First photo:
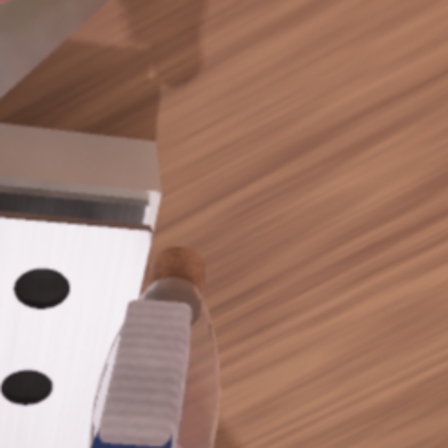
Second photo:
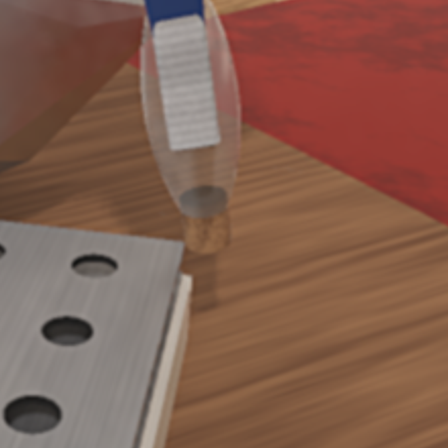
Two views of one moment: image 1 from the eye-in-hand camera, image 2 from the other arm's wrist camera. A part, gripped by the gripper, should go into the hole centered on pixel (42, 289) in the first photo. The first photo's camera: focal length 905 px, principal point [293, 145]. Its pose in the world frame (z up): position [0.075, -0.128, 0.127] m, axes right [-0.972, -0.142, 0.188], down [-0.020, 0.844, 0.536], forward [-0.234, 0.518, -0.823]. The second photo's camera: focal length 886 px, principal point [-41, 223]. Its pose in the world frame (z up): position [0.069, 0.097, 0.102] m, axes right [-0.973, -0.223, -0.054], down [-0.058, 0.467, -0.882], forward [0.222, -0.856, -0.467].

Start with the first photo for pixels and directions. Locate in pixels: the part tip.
[178, 266]
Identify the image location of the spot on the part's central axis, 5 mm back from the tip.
[175, 289]
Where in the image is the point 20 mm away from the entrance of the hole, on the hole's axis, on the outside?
[35, 393]
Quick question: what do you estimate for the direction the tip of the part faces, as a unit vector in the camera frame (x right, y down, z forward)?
[-0.01, -0.53, 0.85]
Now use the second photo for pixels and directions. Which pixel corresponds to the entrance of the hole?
[94, 265]
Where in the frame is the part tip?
[209, 242]
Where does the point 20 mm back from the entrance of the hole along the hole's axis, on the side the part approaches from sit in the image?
[96, 160]
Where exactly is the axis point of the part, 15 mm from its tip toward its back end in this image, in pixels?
[198, 165]
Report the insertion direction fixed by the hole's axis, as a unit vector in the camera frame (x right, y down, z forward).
[0.05, 0.88, 0.47]
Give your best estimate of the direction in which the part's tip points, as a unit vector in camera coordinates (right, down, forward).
[0.23, 0.87, 0.42]
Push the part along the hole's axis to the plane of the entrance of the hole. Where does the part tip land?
[207, 255]
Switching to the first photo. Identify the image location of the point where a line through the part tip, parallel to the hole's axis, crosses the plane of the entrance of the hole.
[177, 255]
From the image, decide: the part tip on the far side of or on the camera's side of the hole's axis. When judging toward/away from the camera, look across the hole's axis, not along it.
camera's side
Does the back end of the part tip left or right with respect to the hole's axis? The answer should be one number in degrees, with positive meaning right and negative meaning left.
-10.5
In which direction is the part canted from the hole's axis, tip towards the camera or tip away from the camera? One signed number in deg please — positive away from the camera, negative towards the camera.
0.3
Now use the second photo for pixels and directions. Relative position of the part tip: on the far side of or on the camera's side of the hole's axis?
far side
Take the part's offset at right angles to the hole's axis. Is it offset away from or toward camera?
Away
